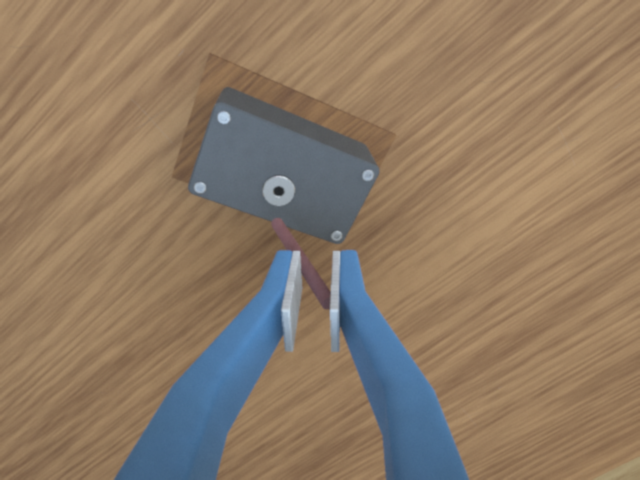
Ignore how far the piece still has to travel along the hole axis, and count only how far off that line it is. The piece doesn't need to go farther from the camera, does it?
Yes, it does.

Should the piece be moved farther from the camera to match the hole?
Yes

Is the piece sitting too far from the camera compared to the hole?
No

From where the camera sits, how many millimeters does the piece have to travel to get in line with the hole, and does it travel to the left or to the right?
0.9 mm, to the right

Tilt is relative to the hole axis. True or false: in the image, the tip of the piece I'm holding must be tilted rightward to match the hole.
True
